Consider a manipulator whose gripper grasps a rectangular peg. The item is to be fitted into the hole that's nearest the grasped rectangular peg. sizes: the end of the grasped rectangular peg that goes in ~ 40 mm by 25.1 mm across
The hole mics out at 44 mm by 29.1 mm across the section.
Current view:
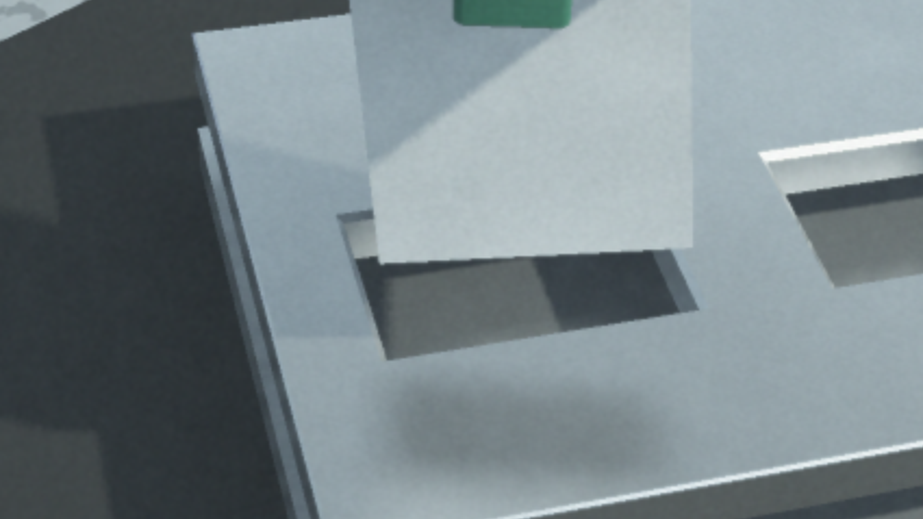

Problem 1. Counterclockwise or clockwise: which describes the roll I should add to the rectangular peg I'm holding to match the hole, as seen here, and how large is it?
Counterclockwise, 14°.
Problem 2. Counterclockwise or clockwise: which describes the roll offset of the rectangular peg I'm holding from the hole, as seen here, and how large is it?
Clockwise, 14°.
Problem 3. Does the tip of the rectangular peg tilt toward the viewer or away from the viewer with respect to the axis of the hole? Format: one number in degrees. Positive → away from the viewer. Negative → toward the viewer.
1
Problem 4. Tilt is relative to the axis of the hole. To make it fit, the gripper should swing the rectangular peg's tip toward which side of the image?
Left
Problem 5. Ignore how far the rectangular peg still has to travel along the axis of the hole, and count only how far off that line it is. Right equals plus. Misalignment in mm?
2 mm
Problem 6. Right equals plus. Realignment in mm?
-2 mm
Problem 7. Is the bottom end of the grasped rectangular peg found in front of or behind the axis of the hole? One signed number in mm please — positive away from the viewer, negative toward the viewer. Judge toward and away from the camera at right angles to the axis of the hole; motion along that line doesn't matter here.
-11
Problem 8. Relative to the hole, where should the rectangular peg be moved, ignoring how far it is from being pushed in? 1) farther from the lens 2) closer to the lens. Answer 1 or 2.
1
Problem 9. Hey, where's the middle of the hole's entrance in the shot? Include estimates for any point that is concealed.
(519, 260)
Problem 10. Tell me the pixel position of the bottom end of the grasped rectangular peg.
(534, 191)
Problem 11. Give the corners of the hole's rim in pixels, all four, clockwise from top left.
(343, 218), (638, 174), (700, 305), (386, 355)
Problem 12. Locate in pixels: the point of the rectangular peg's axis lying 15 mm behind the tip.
(529, 102)
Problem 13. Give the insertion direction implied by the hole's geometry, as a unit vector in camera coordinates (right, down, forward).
[-0.05, 0.81, 0.59]
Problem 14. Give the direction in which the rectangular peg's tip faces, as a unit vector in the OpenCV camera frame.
[0.03, 0.79, 0.61]
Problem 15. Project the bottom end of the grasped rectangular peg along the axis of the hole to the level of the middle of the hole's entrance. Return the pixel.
(529, 313)
